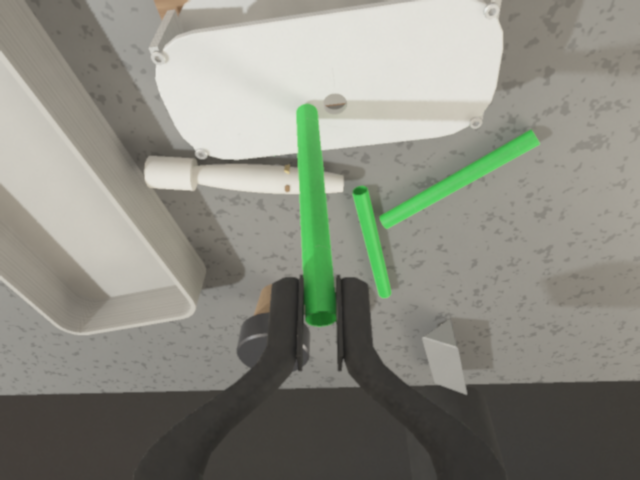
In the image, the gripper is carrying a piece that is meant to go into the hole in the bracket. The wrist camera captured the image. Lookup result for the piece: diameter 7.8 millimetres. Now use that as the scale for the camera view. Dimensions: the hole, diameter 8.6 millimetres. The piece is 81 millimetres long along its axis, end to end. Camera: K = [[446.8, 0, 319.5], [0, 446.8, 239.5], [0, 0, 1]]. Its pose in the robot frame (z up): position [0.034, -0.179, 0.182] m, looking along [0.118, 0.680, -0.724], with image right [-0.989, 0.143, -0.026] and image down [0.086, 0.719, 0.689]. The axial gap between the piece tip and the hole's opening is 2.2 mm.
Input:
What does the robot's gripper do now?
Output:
Swing the piece's tail end 4° to the left, pivoting on its tip. Move the piece 9.8 mm to the right and 2.3 mm nearer to the camera. Then slide it straight in.
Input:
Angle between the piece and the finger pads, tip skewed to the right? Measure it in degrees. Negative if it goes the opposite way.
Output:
-3
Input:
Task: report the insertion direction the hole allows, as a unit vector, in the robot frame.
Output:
[0.00, -0.12, -0.99]
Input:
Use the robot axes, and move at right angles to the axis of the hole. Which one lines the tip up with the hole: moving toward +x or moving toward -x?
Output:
-x
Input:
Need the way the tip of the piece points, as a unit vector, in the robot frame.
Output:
[0.07, -0.15, -0.99]
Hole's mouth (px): [335, 104]
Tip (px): [306, 113]
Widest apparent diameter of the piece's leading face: 22 px
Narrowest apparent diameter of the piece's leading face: 19 px
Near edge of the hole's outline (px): [335, 93]
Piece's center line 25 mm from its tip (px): [310, 161]
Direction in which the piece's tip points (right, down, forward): [-0.06, -0.78, 0.62]
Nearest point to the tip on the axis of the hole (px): [335, 107]
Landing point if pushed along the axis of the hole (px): [307, 109]
